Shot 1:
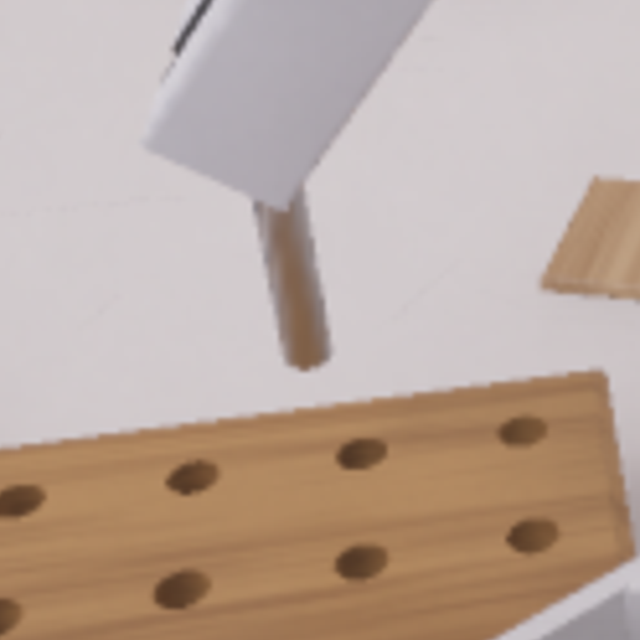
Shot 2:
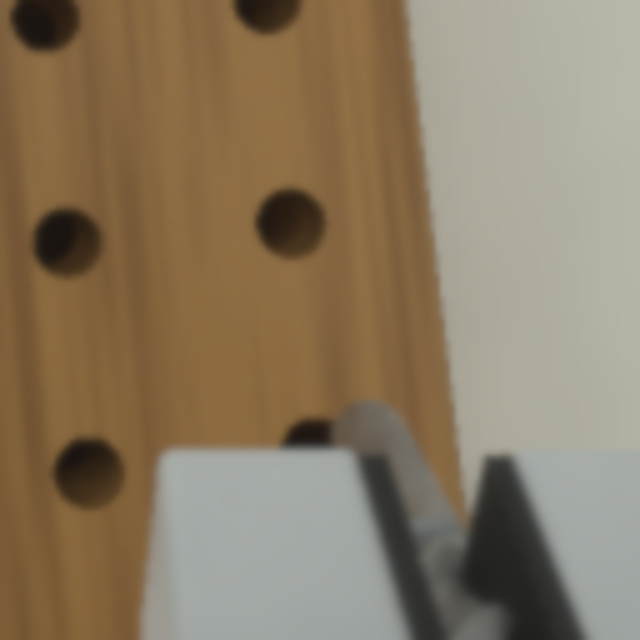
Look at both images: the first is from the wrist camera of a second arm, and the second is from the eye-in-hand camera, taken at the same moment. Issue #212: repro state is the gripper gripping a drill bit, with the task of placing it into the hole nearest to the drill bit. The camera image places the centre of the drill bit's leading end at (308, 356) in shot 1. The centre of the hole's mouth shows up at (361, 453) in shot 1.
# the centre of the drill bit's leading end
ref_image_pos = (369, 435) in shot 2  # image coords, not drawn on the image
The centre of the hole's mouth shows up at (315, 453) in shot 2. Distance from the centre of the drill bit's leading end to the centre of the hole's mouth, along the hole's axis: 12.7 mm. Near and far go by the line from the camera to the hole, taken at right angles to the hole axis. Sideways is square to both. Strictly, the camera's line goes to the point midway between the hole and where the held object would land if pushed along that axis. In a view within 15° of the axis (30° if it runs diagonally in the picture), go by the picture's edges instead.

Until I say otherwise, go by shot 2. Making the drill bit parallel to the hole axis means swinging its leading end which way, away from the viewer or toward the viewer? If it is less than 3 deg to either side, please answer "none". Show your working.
Leading end at (369, 435)
30 mm back along its center line: (429, 563)
If it were straight, that would be at (532, 525)
The difference has a component of 68.2 px toward the viewer
At about 21.12 px/mm, that's 68.2 / 21.12 = 3.2 mm
Its back end leans asin(3.2 / 30) = 6° that way, so its leading end points away from the viewer
Answer: toward

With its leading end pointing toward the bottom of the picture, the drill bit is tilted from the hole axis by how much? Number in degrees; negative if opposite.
-8
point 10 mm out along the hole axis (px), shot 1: (345, 378)
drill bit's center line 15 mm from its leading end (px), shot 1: (288, 247)
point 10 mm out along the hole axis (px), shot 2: (352, 477)
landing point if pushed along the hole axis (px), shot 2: (321, 408)
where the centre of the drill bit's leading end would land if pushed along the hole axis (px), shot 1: (330, 453)
